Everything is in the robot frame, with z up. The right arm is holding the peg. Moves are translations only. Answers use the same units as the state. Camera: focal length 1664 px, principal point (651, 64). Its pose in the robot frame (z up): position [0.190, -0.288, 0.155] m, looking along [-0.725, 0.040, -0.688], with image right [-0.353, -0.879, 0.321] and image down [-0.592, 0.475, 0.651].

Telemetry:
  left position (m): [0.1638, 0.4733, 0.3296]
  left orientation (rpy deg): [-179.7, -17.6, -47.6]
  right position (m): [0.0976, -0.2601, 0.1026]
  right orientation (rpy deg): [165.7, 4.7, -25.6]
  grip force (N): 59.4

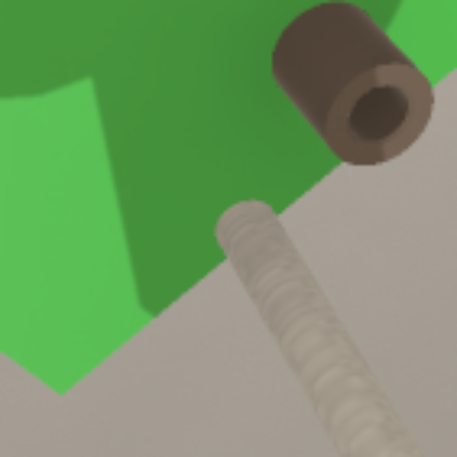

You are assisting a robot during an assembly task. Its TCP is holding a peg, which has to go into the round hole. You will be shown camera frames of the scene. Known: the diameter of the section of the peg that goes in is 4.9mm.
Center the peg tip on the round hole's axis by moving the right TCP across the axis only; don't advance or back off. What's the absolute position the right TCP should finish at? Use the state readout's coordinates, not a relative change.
[0.0957, -0.2735, 0.0987]
